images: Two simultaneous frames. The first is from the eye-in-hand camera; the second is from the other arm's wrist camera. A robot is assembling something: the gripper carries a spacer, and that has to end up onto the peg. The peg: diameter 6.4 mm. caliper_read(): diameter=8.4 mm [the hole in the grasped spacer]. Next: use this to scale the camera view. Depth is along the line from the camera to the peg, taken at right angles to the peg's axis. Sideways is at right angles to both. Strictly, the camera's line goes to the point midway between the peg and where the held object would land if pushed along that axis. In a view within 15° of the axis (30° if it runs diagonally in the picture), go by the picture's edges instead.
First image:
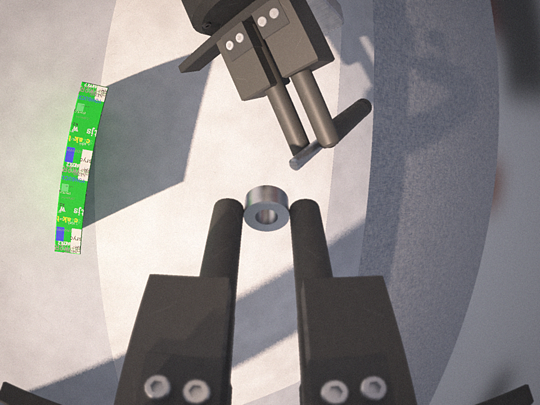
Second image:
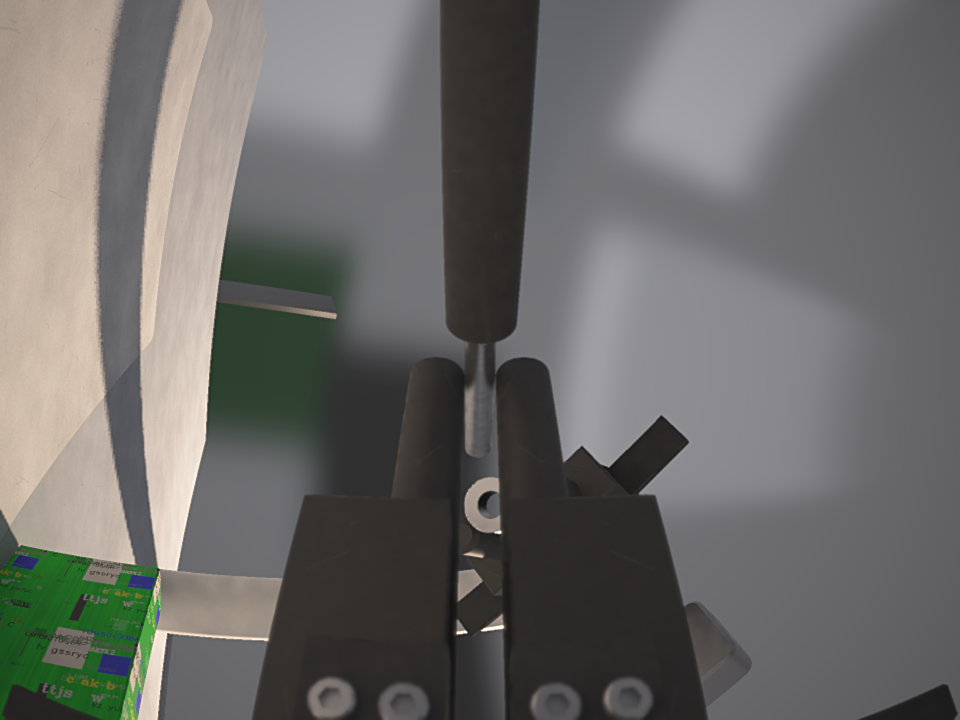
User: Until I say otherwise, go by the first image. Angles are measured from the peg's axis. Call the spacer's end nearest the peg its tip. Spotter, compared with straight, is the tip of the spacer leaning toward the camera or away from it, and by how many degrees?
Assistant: Away from the camera, 13°
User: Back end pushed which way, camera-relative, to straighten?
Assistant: Away from the camera.
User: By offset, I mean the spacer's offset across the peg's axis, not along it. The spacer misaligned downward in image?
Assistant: Yes
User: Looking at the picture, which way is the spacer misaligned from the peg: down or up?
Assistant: Down
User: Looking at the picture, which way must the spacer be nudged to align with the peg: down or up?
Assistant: Up
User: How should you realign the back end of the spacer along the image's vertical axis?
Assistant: Tilt it up
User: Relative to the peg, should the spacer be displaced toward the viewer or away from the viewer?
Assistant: Away from the viewer
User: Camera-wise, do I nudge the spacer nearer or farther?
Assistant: farther
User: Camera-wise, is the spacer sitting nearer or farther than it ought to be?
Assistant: nearer
